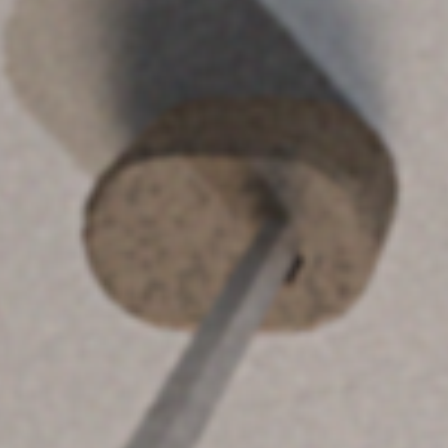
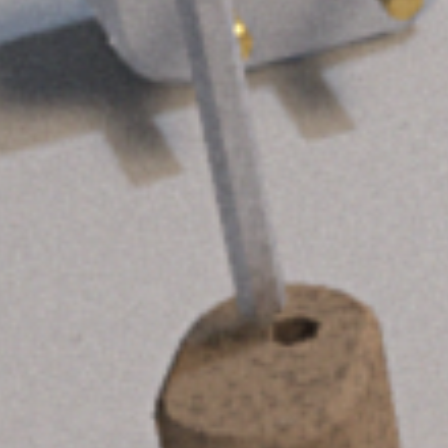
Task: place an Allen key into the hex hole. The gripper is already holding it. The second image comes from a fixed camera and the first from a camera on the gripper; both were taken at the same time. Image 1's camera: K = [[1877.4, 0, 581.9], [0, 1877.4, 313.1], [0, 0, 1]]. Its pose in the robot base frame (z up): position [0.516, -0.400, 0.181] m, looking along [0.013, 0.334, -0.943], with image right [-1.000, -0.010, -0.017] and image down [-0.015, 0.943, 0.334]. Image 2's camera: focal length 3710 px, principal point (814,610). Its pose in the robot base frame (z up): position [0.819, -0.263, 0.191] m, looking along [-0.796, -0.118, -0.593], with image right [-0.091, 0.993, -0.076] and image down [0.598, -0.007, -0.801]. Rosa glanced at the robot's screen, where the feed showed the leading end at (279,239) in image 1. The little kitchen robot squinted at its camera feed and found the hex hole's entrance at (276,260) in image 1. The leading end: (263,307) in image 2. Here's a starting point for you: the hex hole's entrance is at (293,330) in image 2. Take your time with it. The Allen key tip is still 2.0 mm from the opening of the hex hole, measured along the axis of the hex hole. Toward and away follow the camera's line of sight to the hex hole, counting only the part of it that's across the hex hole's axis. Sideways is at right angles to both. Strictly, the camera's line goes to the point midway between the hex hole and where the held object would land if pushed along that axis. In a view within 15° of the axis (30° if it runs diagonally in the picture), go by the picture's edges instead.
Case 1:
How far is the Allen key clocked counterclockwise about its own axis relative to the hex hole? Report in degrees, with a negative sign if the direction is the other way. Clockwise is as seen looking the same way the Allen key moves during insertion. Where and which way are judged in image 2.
2
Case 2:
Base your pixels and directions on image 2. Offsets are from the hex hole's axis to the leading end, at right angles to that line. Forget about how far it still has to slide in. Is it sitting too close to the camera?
No
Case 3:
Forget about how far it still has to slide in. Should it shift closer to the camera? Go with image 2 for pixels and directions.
Yes
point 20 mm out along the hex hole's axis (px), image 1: (233,336)
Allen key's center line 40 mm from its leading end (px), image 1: (181,411)
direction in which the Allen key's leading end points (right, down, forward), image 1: [0.02, -0.33, 0.94]
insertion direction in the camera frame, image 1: [0.02, -0.33, 0.94]
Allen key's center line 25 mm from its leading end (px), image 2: (214,57)
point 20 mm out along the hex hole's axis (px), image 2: (256,133)
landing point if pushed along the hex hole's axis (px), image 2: (266,326)
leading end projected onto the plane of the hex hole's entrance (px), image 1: (283,233)
